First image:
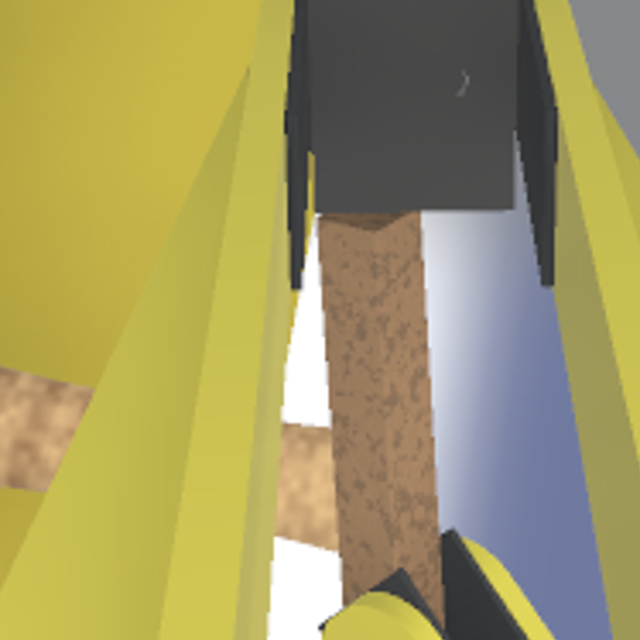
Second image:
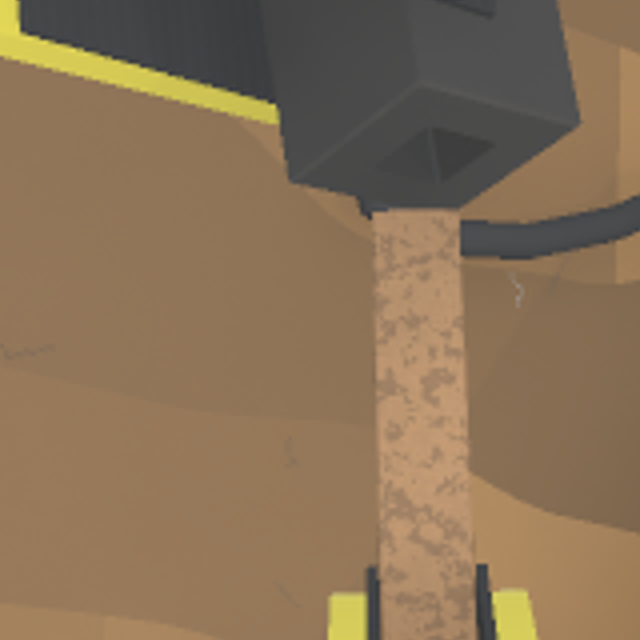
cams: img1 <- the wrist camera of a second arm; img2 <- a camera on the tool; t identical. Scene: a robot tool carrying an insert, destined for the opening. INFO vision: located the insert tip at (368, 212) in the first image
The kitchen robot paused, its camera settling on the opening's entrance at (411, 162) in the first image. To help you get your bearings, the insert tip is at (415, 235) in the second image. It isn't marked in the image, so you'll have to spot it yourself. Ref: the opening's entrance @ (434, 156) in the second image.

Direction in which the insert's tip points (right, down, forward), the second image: [-0.02, -0.91, 0.42]
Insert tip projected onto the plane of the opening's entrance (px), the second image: (405, 178)
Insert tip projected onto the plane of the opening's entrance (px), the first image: (367, 162)
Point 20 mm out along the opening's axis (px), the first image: (412, 320)
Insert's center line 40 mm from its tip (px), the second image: (427, 614)
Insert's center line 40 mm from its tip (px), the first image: (390, 554)
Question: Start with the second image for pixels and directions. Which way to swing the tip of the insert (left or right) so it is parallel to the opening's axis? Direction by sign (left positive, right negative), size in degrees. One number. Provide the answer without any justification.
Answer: +7
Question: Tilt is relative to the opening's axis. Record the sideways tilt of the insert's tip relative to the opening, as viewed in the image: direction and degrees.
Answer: Right, 7°
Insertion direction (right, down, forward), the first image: [-0.01, -0.92, -0.38]
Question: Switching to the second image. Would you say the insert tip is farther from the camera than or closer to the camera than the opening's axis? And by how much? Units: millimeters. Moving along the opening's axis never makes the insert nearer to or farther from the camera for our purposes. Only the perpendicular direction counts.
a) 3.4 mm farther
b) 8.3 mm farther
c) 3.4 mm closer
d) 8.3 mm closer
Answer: a
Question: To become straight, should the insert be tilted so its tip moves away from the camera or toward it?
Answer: It should be tilted so its tip moves toward the camera.
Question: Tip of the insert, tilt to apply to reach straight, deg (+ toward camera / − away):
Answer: 10°
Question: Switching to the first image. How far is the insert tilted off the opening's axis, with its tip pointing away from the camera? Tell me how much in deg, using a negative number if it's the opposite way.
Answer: +12
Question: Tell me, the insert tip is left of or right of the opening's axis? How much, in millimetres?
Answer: Left, 4.7 mm
